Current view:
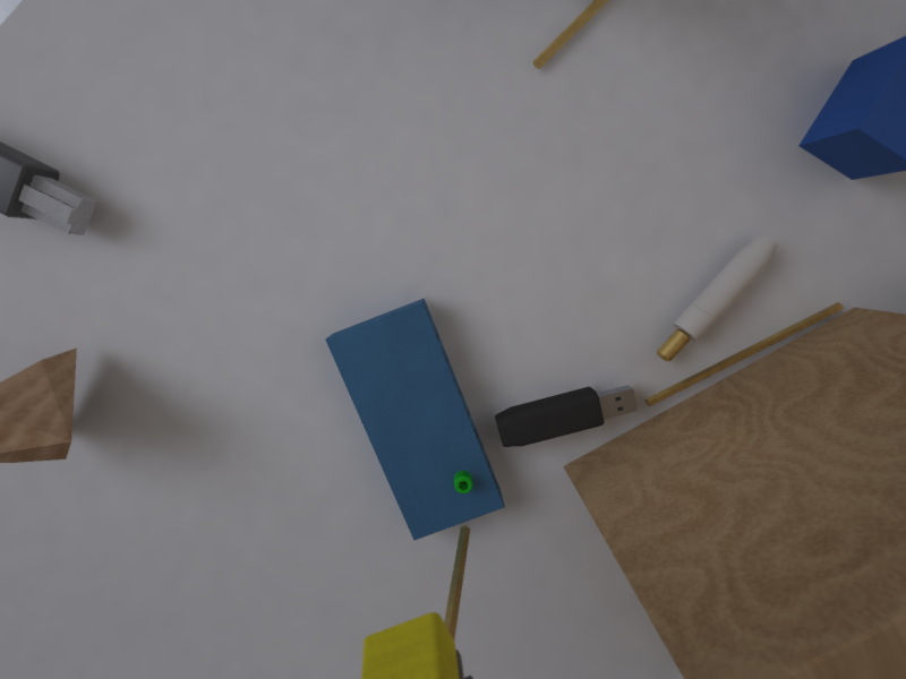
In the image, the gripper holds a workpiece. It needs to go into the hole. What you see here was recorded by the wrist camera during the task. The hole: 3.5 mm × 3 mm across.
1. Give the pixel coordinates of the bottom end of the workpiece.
(465,530)

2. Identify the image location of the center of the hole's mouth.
(463,485)

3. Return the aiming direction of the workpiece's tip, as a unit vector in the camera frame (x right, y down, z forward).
[0.12, -0.23, 0.97]

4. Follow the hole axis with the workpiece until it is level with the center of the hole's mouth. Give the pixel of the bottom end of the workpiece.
(461,491)

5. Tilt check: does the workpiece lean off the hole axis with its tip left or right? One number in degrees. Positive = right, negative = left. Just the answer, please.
9

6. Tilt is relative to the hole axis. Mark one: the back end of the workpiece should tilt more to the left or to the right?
right

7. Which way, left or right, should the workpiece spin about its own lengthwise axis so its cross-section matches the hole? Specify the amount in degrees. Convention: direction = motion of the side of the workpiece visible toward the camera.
Hard to tell from this view: somewhere between 24° left and 6° right. A closer look or another angle would help.

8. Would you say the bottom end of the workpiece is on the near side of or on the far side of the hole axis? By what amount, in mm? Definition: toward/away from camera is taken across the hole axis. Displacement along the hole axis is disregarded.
Far side, 2.0 mm

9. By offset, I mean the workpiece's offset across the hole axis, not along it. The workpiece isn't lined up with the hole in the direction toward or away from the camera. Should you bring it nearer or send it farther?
Nearer

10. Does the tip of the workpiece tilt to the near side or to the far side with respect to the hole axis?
Near side

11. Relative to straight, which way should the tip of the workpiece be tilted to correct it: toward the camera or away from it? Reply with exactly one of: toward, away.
away

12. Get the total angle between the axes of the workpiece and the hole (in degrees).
9°
